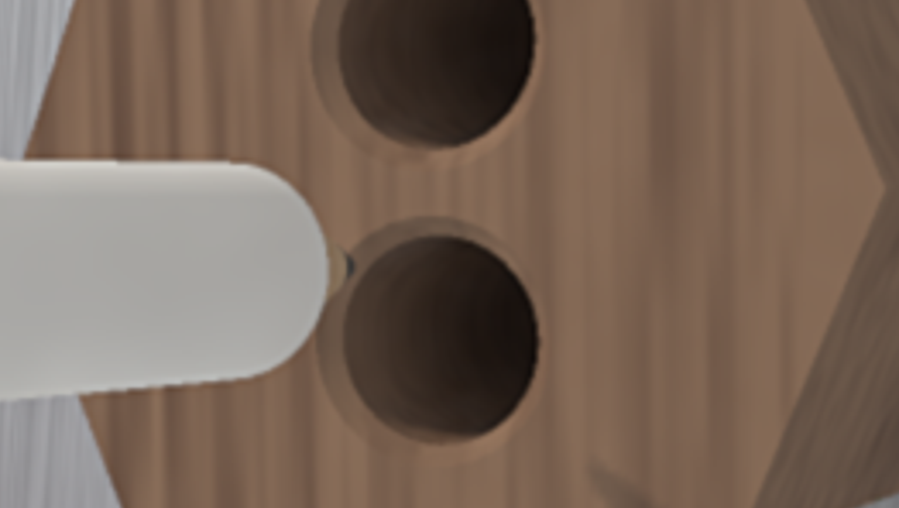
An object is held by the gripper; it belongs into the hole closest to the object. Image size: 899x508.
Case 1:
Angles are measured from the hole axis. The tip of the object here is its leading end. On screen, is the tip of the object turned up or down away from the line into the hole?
down
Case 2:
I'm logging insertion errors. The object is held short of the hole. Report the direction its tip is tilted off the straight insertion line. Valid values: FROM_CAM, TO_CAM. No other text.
FROM_CAM
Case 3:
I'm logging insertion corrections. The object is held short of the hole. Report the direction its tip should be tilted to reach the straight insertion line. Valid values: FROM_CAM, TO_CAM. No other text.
TO_CAM
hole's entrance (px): (430, 341)
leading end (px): (346, 266)
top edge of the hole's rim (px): (416, 237)
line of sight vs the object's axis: 25 degrees
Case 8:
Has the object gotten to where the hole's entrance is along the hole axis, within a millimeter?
no
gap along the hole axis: 14 mm
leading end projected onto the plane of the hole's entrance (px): (424, 257)
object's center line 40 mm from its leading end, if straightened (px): (76, 297)
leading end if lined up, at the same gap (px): (352, 354)
